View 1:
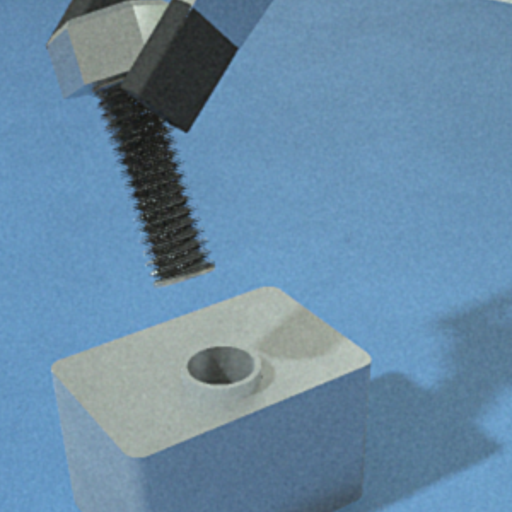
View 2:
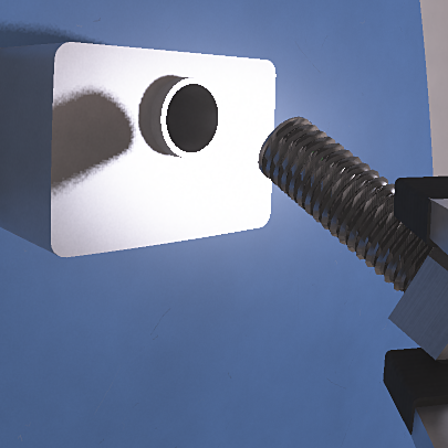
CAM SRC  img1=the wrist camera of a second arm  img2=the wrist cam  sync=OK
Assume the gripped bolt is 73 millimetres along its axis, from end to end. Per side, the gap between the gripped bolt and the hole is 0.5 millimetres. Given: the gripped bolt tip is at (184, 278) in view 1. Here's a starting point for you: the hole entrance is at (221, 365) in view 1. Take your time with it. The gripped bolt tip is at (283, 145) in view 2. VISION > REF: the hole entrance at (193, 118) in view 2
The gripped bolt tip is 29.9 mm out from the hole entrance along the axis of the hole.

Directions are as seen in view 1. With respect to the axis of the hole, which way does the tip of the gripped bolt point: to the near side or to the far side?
Near side
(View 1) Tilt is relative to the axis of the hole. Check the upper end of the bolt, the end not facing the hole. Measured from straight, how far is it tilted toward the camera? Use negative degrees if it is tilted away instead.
-24.7°
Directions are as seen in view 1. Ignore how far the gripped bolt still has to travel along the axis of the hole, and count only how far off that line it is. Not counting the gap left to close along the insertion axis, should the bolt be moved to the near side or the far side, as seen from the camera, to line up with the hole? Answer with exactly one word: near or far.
near
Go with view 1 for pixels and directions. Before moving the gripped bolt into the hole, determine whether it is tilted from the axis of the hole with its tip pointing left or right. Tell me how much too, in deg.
Right, 13.3°
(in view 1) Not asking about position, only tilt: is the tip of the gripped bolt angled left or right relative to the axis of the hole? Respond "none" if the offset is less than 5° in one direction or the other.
Right
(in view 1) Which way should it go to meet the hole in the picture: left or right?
Right
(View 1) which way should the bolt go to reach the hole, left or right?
right
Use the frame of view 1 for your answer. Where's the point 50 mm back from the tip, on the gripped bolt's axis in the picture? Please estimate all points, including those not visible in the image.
(132, 103)
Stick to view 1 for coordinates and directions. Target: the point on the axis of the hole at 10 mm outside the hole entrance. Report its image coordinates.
(219, 337)
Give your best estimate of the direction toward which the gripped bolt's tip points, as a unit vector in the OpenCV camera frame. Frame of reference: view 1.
[0.29, 0.93, 0.24]
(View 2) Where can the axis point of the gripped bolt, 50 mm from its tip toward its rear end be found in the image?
(419, 256)
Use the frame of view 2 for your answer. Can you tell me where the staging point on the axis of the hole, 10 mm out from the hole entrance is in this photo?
(215, 120)
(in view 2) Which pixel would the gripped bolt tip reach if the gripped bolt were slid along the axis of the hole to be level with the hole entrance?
(210, 137)
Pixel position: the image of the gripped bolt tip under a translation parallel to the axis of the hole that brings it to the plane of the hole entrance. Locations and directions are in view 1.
(190, 363)
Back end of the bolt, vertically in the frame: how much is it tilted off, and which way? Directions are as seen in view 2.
27.8°, down
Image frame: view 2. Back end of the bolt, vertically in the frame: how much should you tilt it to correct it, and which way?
27.8°, up
